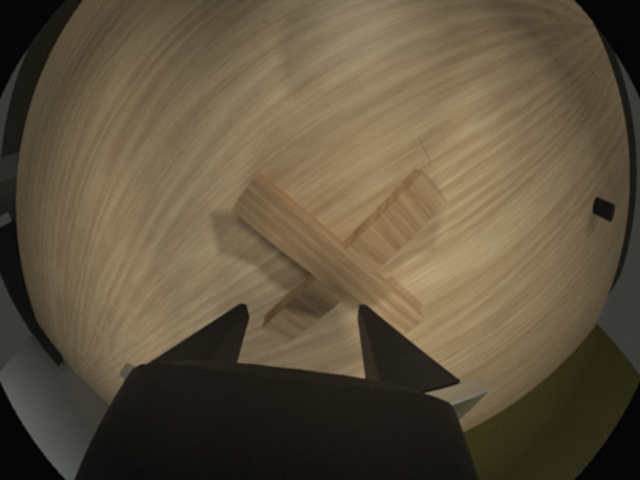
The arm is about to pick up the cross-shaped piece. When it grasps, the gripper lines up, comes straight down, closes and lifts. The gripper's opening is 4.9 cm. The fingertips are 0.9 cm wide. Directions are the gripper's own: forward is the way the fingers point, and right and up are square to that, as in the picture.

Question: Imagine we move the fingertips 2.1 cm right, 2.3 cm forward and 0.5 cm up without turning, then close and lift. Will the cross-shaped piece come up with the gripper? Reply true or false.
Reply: true

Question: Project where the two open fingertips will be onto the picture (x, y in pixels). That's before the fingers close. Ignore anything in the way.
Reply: (297, 274) and (391, 272)

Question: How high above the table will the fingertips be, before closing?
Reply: 0.7 cm

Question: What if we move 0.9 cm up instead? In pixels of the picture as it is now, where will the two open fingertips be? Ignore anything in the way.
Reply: (243, 294) and (359, 295)

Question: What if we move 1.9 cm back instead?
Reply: (235, 340) and (364, 343)

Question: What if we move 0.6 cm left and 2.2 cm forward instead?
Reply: (248, 282) and (339, 283)

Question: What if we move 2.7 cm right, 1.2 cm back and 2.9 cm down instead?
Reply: (310, 371) and (409, 364)
